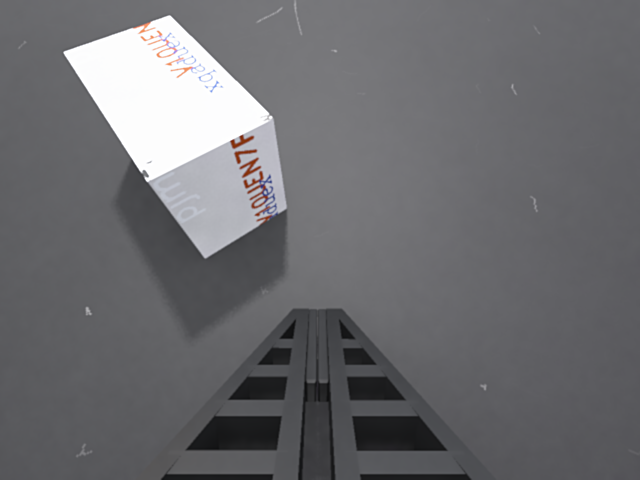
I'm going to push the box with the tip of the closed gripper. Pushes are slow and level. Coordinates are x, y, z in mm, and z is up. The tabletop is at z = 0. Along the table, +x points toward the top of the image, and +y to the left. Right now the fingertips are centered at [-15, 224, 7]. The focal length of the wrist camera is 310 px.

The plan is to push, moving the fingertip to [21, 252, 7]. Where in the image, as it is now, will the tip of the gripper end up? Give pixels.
[238, 215]

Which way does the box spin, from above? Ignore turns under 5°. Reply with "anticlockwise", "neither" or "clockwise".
neither

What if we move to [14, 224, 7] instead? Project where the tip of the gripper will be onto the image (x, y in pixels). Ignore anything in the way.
[317, 231]

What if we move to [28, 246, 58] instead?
[219, 62]
